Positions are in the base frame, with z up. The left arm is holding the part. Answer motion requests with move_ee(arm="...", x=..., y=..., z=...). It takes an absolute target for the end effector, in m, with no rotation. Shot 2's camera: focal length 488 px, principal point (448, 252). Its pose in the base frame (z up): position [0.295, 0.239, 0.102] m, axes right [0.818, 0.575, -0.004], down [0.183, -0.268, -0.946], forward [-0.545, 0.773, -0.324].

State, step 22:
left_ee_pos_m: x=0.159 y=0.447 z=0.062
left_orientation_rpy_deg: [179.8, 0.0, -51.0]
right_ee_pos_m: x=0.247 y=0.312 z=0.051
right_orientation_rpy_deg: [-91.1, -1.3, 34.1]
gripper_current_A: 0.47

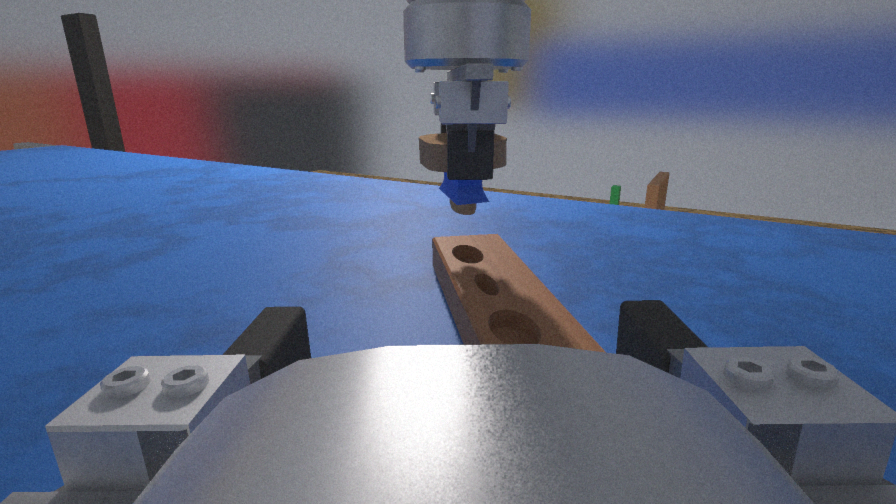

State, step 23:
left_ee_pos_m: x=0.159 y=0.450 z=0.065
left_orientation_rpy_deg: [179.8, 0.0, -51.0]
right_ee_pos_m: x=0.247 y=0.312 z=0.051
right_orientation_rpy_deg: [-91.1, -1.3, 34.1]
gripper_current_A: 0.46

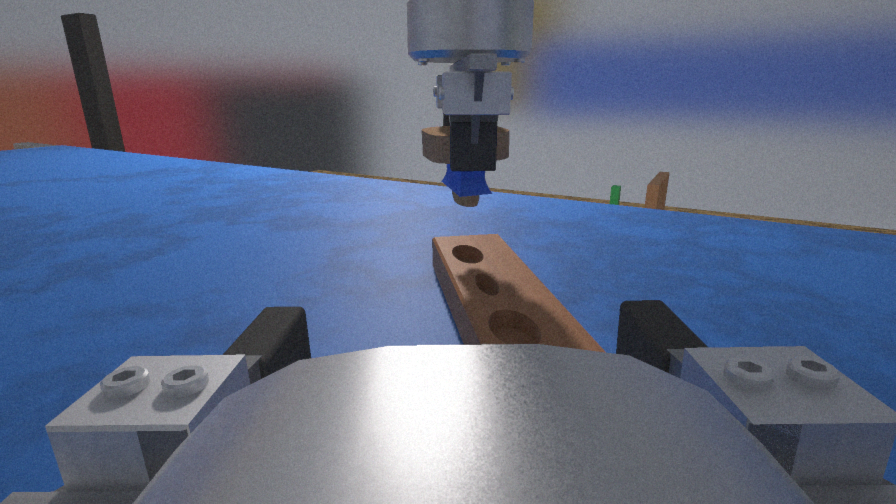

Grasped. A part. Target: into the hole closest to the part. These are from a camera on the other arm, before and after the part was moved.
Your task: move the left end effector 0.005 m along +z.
move_ee(arm="left", x=0.159, y=0.450, z=0.070)

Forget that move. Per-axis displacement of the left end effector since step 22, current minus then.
x=0.000 y=0.003 z=0.003
